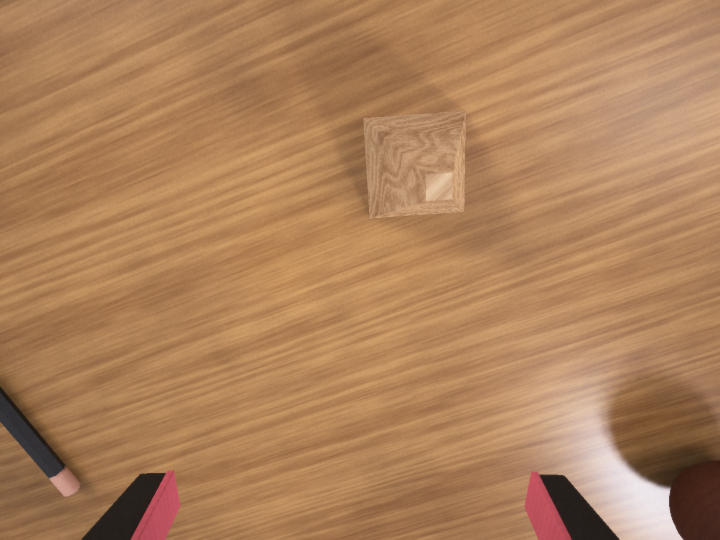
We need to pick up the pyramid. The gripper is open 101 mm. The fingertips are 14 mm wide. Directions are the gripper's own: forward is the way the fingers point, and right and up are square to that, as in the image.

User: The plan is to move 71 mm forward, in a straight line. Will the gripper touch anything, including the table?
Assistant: No.

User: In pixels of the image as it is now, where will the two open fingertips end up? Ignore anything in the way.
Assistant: (241, 355) and (467, 357)

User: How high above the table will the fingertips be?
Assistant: 12 mm

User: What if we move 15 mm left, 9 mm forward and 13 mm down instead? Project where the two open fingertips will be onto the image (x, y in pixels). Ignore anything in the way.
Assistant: (148, 496) and (465, 497)
